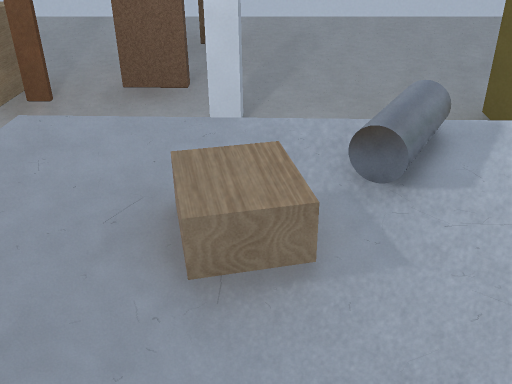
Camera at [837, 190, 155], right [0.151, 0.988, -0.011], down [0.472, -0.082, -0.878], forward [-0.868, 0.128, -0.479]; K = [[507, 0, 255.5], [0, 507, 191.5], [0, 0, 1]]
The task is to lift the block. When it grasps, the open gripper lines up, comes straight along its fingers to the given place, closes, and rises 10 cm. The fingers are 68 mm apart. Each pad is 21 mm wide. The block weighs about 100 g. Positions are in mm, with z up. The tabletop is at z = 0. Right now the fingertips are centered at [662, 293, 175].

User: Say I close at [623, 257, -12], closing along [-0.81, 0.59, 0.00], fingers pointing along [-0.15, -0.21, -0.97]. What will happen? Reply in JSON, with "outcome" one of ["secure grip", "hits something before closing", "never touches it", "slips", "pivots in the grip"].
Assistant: {"outcome": "hits something before closing"}

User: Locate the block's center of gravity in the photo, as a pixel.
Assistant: [238, 202]
